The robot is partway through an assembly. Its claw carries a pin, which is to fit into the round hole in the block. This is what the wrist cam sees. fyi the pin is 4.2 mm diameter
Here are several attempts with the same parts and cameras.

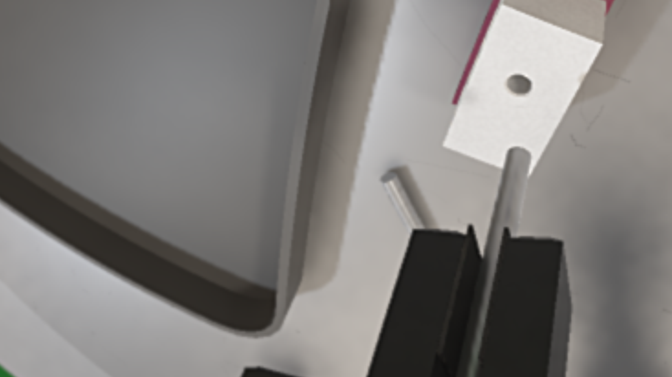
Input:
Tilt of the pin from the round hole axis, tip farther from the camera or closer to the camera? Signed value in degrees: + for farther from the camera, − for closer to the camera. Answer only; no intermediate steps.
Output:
0
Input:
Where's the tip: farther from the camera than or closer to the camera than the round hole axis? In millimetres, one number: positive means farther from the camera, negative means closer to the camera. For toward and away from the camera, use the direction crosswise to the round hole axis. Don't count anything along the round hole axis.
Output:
2.8
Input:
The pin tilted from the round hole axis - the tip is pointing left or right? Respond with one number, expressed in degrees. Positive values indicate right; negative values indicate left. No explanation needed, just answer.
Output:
0
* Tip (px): [518, 155]

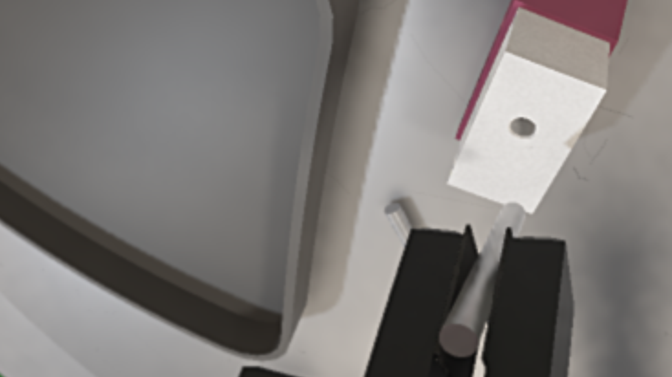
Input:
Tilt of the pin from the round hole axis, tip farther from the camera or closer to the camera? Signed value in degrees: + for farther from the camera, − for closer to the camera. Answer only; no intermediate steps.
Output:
32
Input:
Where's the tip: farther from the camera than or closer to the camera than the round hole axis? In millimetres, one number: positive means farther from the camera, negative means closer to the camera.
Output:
8.3
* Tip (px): [513, 213]

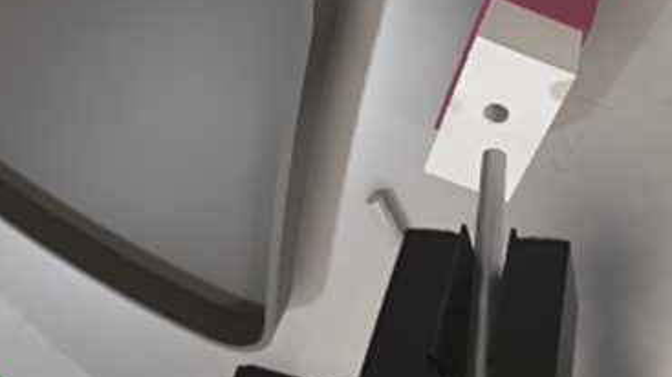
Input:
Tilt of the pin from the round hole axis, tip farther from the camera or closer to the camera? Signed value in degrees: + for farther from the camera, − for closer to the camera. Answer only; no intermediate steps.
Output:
3
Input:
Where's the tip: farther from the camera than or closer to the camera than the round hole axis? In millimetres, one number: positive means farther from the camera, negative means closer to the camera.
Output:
-1.8
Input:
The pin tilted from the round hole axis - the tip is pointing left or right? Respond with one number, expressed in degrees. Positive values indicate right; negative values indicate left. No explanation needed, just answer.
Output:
-7
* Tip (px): [494, 157]
